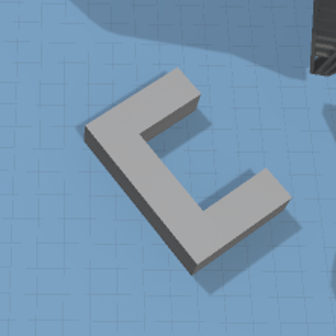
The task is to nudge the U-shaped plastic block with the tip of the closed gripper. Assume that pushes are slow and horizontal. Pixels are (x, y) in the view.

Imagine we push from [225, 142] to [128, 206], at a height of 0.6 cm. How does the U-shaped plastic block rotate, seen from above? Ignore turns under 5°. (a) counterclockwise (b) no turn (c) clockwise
b
